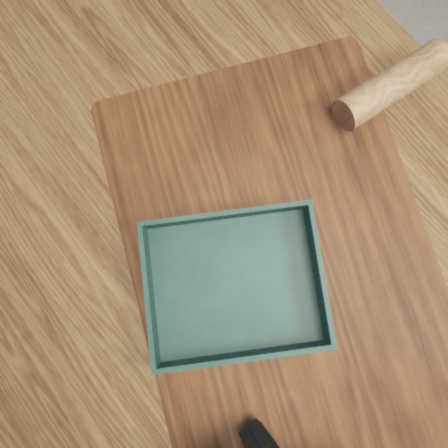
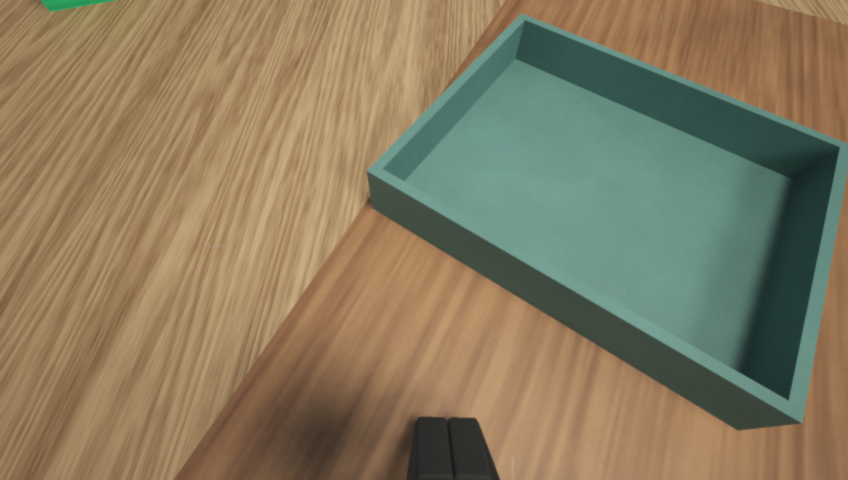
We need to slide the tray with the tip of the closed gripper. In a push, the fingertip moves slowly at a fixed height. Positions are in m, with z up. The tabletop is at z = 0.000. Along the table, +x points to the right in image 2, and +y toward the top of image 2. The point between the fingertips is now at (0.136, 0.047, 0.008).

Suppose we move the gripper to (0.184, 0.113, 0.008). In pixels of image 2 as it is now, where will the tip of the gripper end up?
(570, 242)

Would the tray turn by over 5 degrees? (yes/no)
no
